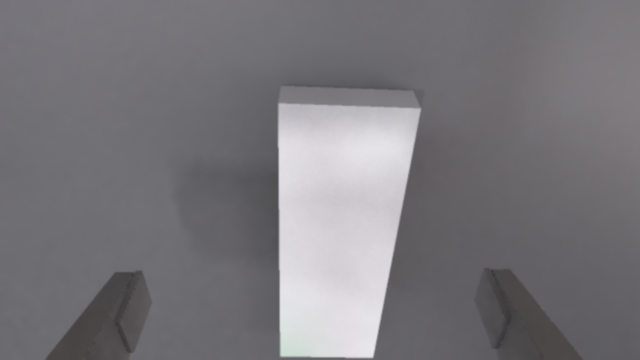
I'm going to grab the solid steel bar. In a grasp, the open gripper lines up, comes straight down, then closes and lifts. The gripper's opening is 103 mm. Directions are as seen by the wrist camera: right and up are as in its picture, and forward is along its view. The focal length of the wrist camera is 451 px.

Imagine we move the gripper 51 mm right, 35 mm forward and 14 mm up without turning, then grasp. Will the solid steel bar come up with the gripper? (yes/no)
no

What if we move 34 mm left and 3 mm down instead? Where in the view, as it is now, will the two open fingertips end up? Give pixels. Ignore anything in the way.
(39, 295) and (370, 292)
